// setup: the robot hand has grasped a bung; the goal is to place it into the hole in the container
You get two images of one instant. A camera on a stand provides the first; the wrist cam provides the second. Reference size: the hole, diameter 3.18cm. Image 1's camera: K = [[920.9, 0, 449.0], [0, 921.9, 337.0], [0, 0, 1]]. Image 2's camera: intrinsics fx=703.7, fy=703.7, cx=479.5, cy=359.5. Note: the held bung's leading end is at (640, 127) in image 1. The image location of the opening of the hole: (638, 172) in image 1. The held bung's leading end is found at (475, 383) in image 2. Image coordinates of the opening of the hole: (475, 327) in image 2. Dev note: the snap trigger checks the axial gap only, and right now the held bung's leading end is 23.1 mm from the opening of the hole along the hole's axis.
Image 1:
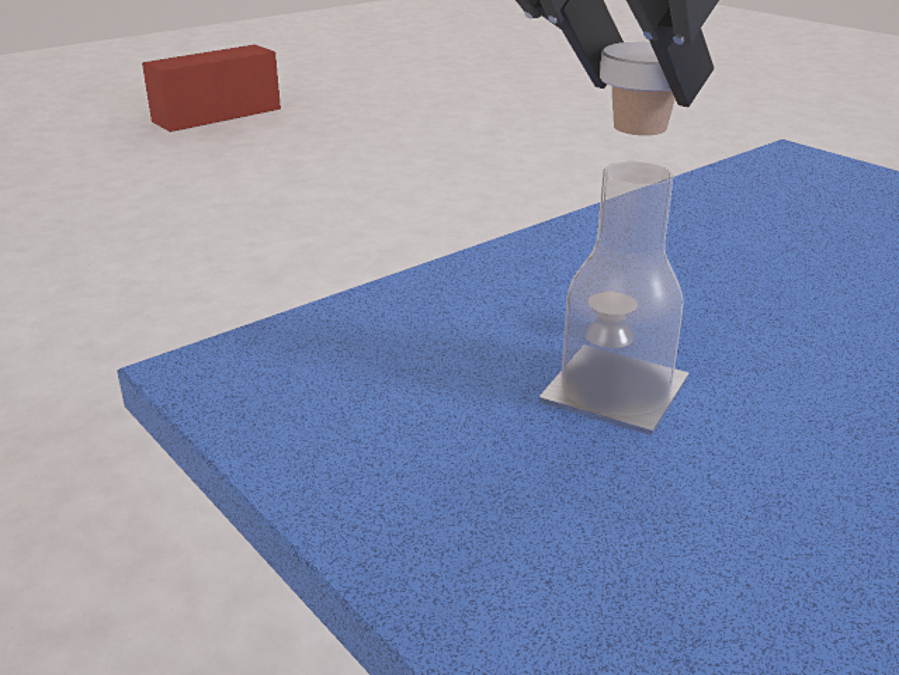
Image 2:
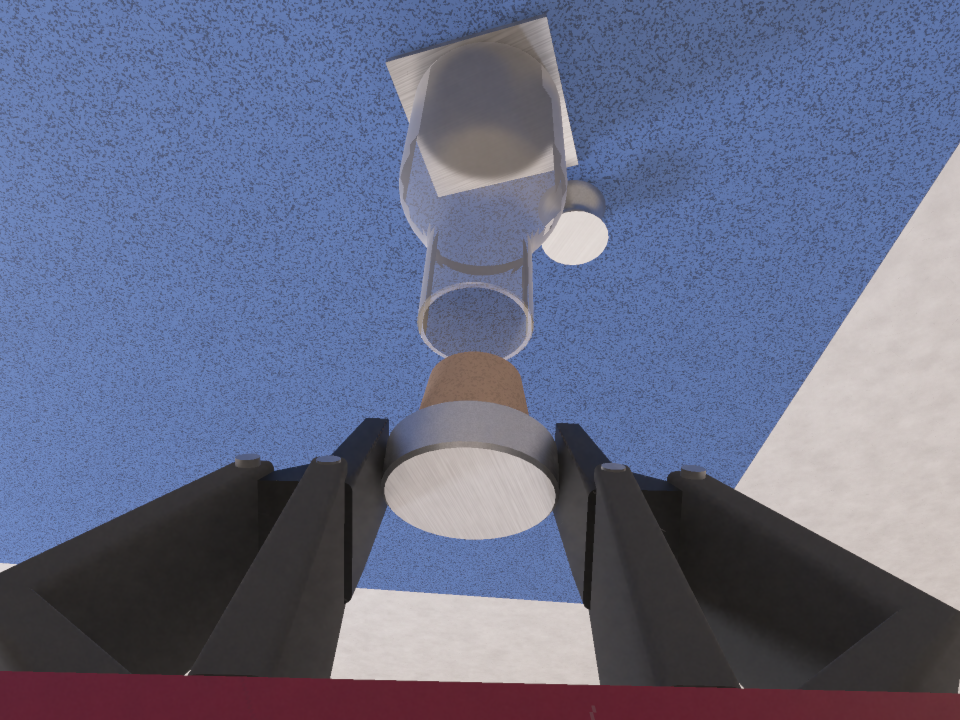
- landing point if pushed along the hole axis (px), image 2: (478, 325)
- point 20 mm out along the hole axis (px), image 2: (472, 376)
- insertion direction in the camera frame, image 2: [0.03, -0.73, 0.68]
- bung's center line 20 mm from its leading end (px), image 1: (644, 86)

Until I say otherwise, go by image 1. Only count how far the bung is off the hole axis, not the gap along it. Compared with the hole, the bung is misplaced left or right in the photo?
Left

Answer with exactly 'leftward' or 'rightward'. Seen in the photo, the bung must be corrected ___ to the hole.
rightward
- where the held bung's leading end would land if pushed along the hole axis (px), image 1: (635, 172)
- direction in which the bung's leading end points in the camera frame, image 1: [0.00, 0.87, 0.50]
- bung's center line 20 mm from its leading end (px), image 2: (472, 441)

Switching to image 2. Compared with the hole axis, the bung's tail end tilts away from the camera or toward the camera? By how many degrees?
0°

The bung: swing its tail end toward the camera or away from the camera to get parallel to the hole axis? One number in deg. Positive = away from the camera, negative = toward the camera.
0

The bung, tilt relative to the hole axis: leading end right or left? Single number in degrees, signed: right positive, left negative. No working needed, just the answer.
0
